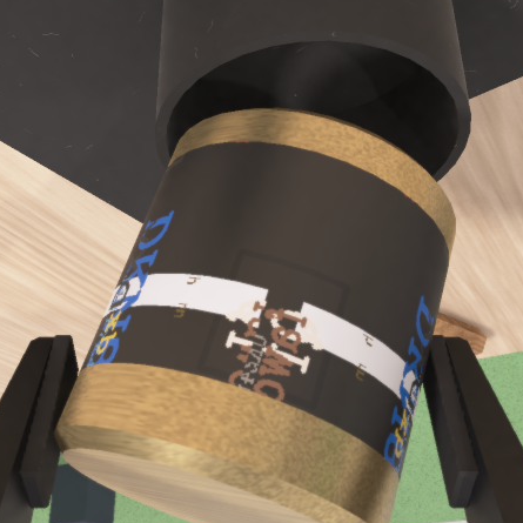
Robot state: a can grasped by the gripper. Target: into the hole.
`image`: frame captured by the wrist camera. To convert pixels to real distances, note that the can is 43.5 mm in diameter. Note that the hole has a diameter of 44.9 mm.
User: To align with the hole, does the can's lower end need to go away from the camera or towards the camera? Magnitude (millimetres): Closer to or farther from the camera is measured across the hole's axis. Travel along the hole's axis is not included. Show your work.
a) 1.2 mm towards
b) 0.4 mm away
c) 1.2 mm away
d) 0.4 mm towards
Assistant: Leading end at (313,194), hole at (311,144)
Gap along the axis ≈ 8.4 mm
Pushed straight in, it lands at (311,149)
Its miss has a component of 4.6 px away from the camera
Scale that way ≈ 3.85 px/mm
Offset = 4.6 / 3.85 = 1.2 mm
Answer: a
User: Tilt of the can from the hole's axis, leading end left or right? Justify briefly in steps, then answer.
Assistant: Leading end at (313,194)
30 mm back along its center line: (254,375)
If it were straight, that would be at (322,382)
The difference has a component of 68.2 px left
At about 7.43 px/mm, that's 68.2 / 7.43 = 9.2 mm
Its back end leans asin(9.2 / 30) = 18° that way, so its leading end points right
Answer: right
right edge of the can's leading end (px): (443,221)
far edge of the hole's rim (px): (314,219)
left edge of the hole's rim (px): (168,153)
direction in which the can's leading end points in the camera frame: [0.30, -0.85, 0.43]
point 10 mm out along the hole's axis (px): (313,198)
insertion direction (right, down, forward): [0.00, -0.88, 0.48]
